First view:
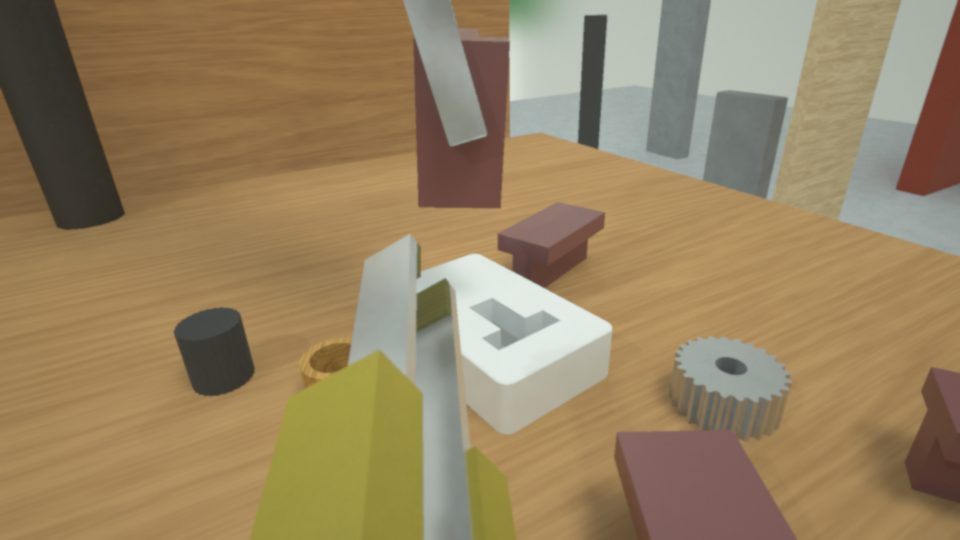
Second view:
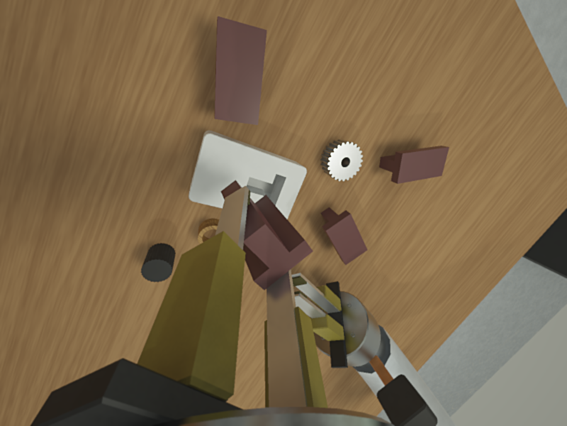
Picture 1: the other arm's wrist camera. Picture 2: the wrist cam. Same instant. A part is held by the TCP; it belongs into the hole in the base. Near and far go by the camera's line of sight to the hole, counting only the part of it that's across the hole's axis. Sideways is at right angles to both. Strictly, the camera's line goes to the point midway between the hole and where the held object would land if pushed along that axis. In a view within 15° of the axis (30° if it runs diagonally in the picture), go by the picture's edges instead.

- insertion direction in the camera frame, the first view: [0.03, 0.90, 0.43]
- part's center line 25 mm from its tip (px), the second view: (251, 217)
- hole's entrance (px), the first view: (504, 317)
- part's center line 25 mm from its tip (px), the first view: (460, 138)
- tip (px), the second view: (242, 202)
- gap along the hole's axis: 53.6 mm
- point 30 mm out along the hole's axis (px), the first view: (503, 259)
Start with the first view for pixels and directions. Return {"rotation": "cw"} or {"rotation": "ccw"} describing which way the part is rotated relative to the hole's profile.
{"rotation": "cw"}
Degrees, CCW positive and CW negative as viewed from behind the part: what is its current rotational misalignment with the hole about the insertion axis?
-35°
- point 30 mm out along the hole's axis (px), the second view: (271, 199)
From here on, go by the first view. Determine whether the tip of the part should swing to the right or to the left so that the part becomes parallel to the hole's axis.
right
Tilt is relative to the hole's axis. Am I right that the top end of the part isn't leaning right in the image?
No
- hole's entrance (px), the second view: (264, 188)
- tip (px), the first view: (459, 191)
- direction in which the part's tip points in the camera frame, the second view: [-0.39, -0.43, 0.81]
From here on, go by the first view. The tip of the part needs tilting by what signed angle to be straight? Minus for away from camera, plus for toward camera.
+5°
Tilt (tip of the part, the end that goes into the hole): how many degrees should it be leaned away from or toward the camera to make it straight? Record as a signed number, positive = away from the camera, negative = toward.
-5°
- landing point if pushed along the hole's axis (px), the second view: (234, 181)
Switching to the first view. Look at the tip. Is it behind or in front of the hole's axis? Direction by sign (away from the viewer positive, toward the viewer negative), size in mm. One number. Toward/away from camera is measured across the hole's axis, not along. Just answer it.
23.5
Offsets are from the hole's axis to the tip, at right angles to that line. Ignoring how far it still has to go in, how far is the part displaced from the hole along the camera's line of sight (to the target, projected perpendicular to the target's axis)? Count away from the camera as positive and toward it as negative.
+23.5 mm
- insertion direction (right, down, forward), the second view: [-0.30, -0.41, 0.86]
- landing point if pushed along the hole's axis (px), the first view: (464, 293)
